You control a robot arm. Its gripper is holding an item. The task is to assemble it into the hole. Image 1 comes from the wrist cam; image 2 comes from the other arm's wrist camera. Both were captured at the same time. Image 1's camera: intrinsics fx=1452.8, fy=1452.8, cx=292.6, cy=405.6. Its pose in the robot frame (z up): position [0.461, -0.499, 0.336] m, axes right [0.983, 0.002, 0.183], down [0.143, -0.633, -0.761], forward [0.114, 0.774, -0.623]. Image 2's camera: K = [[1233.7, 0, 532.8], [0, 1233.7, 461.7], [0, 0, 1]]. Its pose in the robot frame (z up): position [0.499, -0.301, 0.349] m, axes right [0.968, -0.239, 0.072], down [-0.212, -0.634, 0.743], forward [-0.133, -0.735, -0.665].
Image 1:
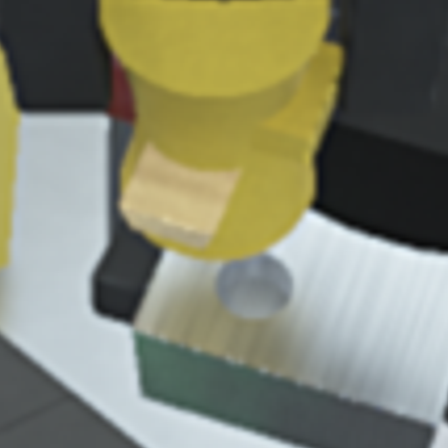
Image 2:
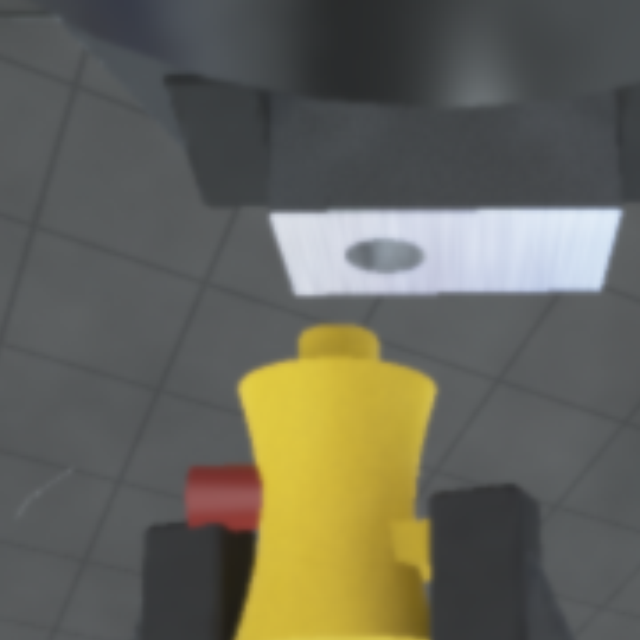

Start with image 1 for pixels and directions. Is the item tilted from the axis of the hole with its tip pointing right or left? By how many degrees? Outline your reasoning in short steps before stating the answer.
Tip at (218, 209)
20 mm back along its center line: (216, 81)
If it were straight, that would be at (216, 81)
The difference has a component of 0.0 px left
At about 11.63 px/mm, that's 0.0 / 11.63 = 0.0 mm
Its rear end leans asin(0.0 / 20) = 0° that way
Answer: 0°
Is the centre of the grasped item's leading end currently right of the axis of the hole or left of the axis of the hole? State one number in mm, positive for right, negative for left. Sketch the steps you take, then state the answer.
Tip at (218, 209), hole at (254, 284)
Gap along the axis ≈ 9.3 mm
Pushed straight in, it lands at (219, 259)
Its miss has a component of 35.4 px left
Scale that way ≈ 9.63 px/mm
Offset = 35.4 / 9.63 = 3.7 mm
Answer: -3.7
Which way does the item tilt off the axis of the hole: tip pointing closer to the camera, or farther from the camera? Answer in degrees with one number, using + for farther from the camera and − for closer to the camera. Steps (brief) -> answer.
If it were straight, the item would be seen about 33° from end-on
It's seen about 33° from end-on
Its rear end leans 33 - 33 = 0°
Answer: 0
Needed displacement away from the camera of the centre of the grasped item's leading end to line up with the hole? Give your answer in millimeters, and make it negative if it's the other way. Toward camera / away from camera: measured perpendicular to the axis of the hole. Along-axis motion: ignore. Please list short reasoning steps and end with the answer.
Image 1: tip at (218, 209), hole at (254, 284)
Image 2: tip at (338, 338), hole at (385, 256)
Let g be the gap along the axis, d the offset away from image 1's camera, and s the offset to the right in image 1
s ≈ -3.7 mm
In image 1 it looks 7.2 mm out along the axis: 0.51 g + 0.86 d + 0.02 s = 7.2
In image 2 it looks 7.8 mm out along the axis: 0.91 g - 0.39 d - 0.16 s = 7.8
Solving: g = 9.2 mm, d = 3.0 mm
Answer: -3.0
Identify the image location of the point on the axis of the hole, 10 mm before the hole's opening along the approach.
(255, 232)
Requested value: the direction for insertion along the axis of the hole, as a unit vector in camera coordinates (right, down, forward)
[-0.04, 0.43, 0.90]
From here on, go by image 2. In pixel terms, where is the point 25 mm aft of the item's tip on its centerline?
(338, 597)
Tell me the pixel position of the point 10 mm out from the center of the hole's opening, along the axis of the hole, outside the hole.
(386, 350)
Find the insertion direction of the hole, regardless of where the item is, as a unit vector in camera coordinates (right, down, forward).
[-0.04, -0.96, 0.27]
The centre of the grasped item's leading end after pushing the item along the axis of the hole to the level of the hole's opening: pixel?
(338, 249)
